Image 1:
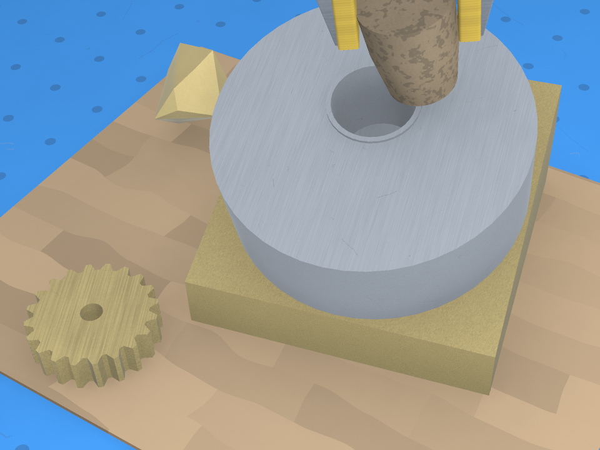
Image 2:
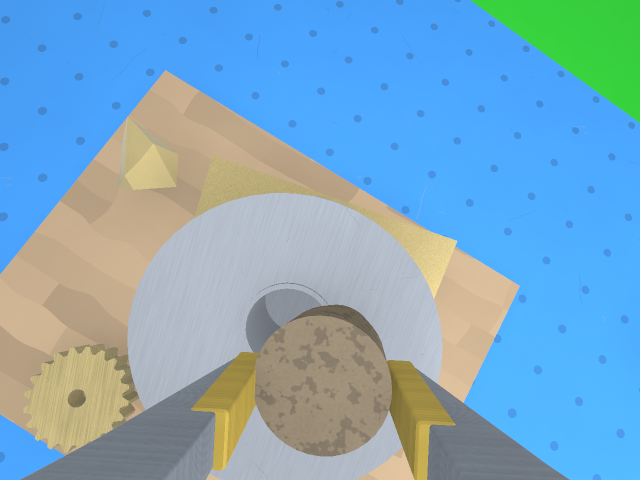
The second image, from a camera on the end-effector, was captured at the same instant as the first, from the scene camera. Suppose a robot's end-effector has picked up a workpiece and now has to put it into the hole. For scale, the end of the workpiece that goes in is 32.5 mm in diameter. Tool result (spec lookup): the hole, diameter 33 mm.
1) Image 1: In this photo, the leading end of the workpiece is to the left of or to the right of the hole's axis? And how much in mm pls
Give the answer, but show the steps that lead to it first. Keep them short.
Leading end at (422,79), hole at (373,100)
Gap along the axis ≈ 10.4 mm
Pushed straight in, it lands at (423,95)
Its miss has a component of 49.8 px to the right
Scale that way ≈ 2.64 px/mm
Offset = 49.8 / 2.64 = 18.9 mm
Final answer: Right, 18.9 mm

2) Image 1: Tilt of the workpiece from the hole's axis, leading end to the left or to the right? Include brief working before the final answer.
Leading end at (422,79)
30 mm back along its center line: (408,20)
If it were straight, that would be at (419,27)
The difference has a component of 9.8 px to the left
At about 2.91 px/mm, that's 9.8 / 2.91 = 3.4 mm
Its rear end leans asin(3.4 / 30) = 7° that way, so its leading end points to the right
Final answer: Right

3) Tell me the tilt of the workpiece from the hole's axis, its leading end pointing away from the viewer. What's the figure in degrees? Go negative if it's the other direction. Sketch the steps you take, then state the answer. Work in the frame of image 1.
If it were straight, the workpiece would be seen about 36° from end-on
It's seen about 44° from end-on
Its rear end leans 44 - 36 = 8° away from the viewer, so its leading end points toward the viewer
Final answer: -8

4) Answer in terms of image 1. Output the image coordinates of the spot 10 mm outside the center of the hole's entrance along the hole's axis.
(371,85)

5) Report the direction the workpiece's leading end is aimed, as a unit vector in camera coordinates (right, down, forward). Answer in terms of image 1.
[0.25, 0.57, 0.79]

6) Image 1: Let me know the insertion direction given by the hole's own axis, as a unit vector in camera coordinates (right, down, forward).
[0.14, 0.47, 0.87]

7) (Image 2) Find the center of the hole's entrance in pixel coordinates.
(288,330)

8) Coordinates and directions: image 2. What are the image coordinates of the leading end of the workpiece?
(337,341)

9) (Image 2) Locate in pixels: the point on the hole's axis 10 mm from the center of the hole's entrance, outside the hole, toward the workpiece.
(284,340)

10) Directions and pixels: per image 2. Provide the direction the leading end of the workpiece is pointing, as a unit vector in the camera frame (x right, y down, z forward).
[0.13, 0.00, 0.99]

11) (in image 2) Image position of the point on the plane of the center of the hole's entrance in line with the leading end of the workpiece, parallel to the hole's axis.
(336,330)

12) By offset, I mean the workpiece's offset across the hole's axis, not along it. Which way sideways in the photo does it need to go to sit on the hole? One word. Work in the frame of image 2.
left
